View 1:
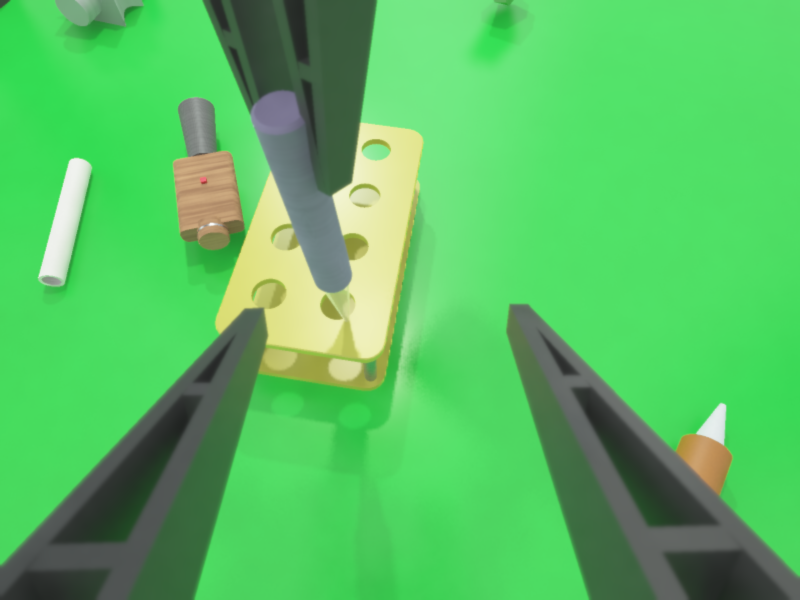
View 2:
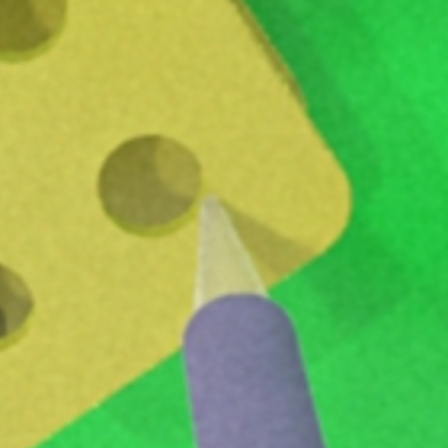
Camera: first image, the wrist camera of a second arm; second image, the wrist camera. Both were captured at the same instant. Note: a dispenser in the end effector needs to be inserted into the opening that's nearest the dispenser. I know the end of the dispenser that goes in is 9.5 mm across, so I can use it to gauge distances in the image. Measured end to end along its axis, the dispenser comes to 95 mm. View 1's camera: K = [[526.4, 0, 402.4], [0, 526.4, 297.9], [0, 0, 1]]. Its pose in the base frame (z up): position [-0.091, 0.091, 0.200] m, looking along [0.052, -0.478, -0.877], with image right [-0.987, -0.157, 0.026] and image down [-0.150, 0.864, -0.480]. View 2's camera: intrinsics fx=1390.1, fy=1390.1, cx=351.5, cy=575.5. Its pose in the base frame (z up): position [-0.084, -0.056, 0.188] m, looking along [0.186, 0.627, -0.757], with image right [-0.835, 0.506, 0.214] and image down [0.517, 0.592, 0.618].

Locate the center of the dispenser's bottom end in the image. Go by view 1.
(346, 319)
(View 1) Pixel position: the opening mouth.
(337, 304)
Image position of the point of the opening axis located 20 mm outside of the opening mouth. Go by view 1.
(332, 275)
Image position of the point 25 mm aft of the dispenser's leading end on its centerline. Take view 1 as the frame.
(335, 284)
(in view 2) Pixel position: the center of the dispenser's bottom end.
(210, 202)
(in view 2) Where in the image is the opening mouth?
(151, 187)
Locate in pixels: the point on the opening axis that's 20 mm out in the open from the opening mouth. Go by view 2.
(171, 264)
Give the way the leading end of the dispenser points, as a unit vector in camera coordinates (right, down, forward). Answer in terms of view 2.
[-0.17, -0.67, 0.73]
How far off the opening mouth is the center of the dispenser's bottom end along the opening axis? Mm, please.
0.2 mm
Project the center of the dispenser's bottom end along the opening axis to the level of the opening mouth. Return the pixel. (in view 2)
(210, 201)
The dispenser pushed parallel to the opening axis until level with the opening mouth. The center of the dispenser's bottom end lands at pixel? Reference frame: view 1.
(346, 319)
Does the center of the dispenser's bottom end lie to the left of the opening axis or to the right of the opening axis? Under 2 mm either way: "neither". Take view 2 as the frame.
Right
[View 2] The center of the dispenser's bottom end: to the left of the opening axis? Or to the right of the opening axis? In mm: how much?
6.1 mm right
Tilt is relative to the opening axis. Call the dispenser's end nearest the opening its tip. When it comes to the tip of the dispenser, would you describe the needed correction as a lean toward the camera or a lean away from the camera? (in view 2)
Away
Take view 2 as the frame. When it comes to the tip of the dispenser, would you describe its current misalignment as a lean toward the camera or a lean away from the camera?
Toward
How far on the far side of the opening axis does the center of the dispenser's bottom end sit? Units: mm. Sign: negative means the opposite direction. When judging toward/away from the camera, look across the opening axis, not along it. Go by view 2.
3.6
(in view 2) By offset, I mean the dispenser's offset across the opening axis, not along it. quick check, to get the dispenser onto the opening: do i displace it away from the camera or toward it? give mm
toward the camera, 3.6 mm
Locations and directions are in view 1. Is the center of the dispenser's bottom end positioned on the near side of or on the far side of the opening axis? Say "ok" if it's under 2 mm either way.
Near side
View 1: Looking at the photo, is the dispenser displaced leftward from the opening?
No
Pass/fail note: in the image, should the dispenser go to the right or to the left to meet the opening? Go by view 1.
To the left
